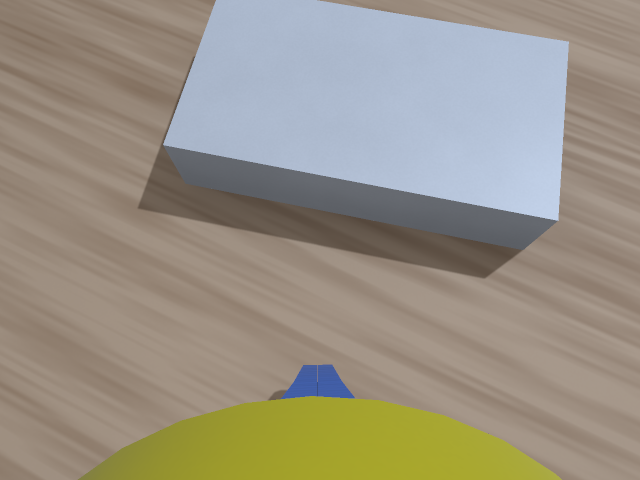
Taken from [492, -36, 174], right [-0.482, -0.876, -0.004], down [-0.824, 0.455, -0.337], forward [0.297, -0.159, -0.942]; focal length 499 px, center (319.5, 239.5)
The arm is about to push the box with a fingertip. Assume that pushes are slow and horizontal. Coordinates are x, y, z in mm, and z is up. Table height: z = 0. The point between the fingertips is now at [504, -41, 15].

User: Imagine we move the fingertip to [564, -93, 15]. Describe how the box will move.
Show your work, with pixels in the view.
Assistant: The push goes from [317, 373] to [361, 151].
In the view, it goes mostly up.
The center of mass is at [370, 115].
The push's line passes through the center of mass.
Pushing up, through the center of mass, slides it with almost no turn.
Answer: It slides along with almost no turn.

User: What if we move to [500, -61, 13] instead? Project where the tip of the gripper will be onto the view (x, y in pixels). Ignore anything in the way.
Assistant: [378, 355]

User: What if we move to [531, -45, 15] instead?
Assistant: [288, 292]

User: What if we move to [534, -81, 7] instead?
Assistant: [375, 241]
